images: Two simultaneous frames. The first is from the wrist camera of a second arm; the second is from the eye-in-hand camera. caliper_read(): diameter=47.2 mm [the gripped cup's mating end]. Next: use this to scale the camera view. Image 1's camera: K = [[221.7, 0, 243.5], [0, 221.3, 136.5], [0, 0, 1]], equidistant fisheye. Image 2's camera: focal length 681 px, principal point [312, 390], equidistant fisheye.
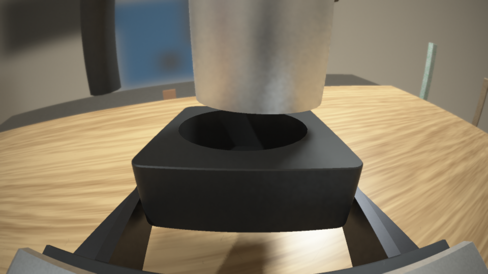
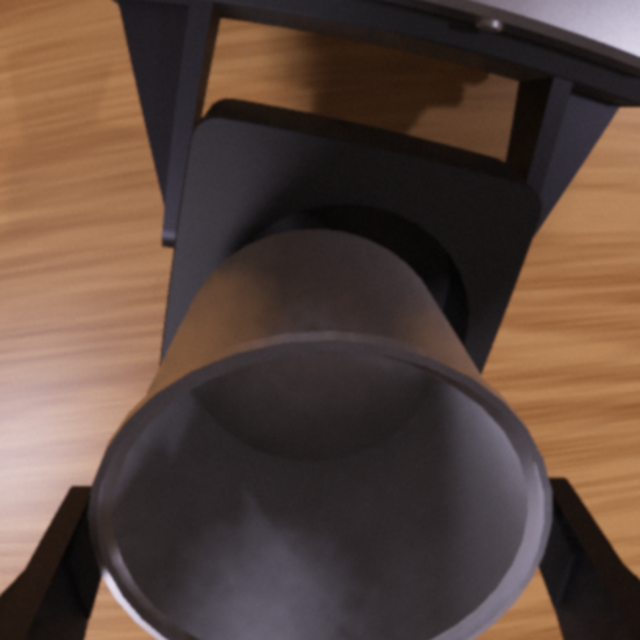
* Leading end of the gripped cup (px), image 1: [258, 95]
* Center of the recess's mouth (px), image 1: [243, 124]
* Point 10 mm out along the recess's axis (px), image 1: [243, 99]
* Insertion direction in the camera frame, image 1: [-0.01, 0.93, 0.36]
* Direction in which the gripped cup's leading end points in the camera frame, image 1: [-0.01, 0.91, 0.40]
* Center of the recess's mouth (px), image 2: [343, 326]
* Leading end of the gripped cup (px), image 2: [313, 355]
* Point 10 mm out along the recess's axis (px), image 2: [346, 352]
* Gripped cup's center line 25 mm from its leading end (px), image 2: [316, 434]
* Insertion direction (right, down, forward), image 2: [-0.02, -0.55, 0.84]
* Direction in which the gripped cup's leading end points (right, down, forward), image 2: [-0.02, -0.50, 0.86]
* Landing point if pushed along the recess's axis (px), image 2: [311, 326]
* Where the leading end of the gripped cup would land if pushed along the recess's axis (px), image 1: [258, 123]
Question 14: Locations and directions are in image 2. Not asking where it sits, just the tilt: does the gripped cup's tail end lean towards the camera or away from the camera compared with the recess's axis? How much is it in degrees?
2.8 degrees towards
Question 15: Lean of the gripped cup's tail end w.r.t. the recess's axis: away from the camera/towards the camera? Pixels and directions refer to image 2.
Towards
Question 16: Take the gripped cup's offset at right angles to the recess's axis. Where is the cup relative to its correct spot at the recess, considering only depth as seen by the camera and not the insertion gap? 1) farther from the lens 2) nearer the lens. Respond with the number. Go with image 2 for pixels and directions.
2
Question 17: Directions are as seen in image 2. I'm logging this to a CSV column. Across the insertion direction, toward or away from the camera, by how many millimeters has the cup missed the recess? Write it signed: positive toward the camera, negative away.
0.6
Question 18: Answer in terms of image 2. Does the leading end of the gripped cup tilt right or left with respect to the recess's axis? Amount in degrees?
0.3 degrees left
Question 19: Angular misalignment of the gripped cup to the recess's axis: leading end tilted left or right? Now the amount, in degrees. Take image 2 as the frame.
0.3 degrees left
